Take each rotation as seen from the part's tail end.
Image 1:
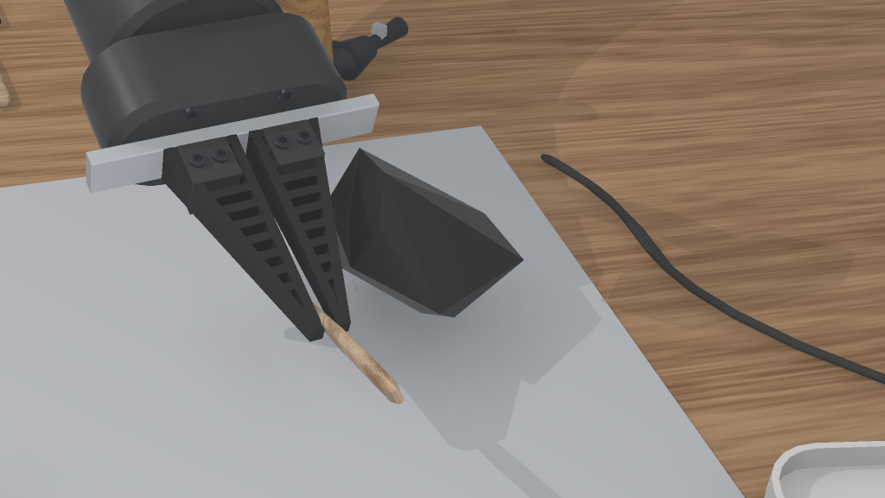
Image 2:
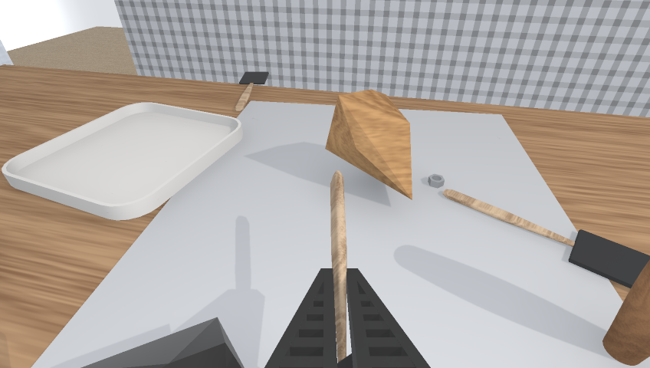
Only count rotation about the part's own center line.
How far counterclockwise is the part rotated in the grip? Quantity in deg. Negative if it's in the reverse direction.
-20

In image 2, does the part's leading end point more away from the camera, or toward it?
Away
